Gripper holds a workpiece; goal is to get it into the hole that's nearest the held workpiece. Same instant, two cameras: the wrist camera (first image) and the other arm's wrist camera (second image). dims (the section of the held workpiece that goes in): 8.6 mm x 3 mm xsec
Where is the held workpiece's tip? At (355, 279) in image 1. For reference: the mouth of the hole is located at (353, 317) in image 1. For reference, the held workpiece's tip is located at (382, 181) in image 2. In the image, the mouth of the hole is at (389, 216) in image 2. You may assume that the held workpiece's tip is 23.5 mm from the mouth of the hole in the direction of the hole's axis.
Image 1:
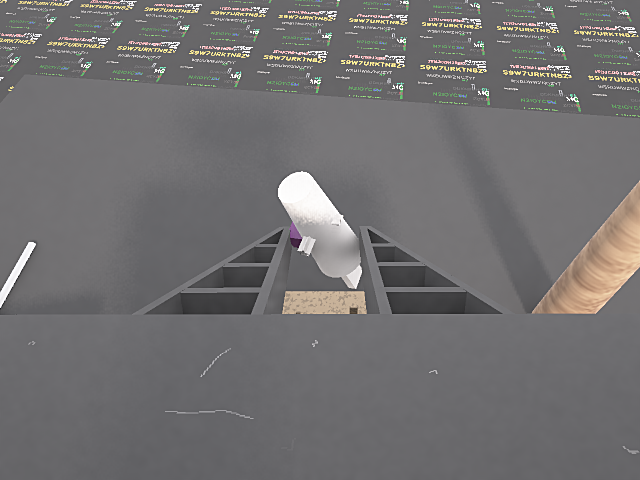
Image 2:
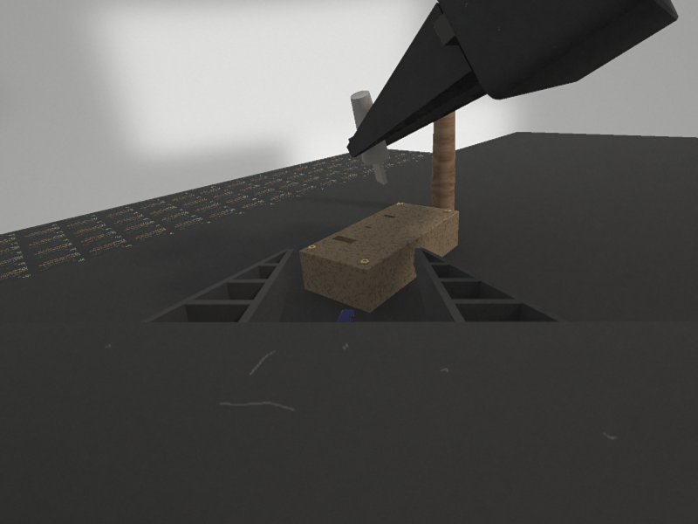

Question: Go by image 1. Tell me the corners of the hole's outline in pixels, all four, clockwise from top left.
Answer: (349, 307), (357, 307), (358, 327), (349, 327)

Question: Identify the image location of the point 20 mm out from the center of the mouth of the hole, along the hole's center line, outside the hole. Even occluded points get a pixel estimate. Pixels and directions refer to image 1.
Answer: (355, 294)

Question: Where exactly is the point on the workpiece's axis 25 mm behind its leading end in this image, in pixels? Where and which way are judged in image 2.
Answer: (373, 148)

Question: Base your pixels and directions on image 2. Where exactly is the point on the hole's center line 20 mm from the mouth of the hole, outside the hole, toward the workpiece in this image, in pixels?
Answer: (388, 187)

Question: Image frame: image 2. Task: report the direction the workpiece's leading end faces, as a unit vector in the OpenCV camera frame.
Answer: [0.27, 0.72, 0.64]

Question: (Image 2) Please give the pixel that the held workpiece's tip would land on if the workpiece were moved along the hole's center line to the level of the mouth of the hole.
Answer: (383, 215)

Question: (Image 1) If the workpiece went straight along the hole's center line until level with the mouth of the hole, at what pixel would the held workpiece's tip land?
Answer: (353, 307)

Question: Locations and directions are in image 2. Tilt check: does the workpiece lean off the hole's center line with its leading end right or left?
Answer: Right

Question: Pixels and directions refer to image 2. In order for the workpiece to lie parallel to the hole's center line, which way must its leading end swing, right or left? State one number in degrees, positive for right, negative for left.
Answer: -10.2

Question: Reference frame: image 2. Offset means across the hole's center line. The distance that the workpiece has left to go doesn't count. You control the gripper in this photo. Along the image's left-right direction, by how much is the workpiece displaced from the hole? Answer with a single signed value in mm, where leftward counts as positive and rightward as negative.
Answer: +3.9 mm

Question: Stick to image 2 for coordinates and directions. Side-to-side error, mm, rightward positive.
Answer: -3.9 mm

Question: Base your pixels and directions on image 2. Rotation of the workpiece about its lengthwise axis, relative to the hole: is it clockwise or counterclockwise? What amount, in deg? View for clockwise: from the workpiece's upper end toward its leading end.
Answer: 21.4 degrees clockwise

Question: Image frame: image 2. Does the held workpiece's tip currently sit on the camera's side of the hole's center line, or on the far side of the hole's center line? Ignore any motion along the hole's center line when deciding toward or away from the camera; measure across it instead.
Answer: Far side

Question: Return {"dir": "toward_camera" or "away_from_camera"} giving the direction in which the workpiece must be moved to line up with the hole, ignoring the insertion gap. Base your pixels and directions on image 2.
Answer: {"dir": "toward_camera"}

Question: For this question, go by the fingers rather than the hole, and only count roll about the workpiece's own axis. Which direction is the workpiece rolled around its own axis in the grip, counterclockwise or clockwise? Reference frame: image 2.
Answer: Clockwise

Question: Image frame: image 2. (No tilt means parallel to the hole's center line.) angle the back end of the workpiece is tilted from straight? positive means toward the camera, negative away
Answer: +17.3°

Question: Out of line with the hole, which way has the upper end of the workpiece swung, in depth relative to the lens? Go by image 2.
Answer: Toward the lens
